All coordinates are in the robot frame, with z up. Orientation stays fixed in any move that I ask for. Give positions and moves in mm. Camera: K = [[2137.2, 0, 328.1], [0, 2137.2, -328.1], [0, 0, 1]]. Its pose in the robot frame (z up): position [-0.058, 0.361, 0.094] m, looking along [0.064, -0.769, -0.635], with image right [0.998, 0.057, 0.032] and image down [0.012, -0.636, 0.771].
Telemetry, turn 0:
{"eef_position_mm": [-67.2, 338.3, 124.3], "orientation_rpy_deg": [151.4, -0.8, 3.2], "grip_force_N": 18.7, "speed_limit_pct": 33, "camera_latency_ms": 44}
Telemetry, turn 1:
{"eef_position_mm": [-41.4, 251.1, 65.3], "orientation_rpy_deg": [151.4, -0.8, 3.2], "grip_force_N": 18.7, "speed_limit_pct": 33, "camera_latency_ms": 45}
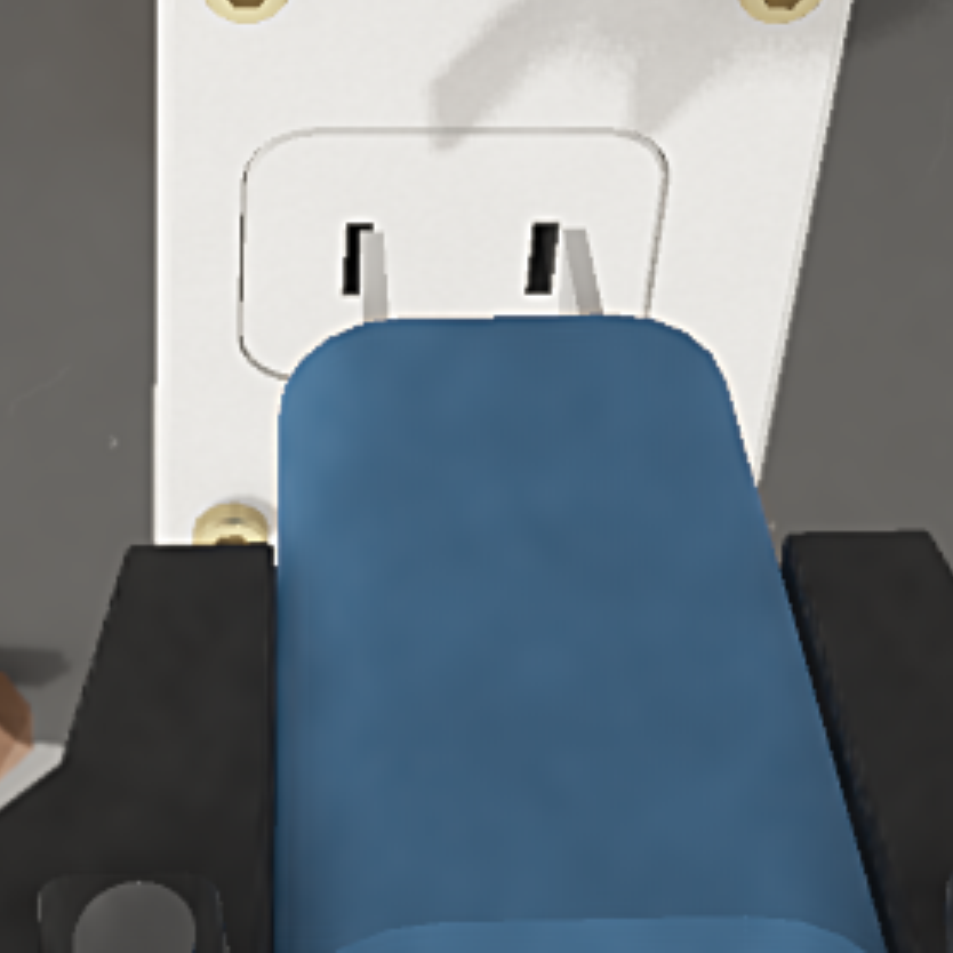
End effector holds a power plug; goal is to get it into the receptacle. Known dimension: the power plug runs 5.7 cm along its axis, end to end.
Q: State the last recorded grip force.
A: 18.7 N
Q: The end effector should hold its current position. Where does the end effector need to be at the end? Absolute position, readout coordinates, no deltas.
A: [-41.4, 251.1, 65.3]
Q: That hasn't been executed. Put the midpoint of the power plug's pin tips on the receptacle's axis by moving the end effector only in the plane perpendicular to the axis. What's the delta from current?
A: [0.0, -6.6, 2.7]
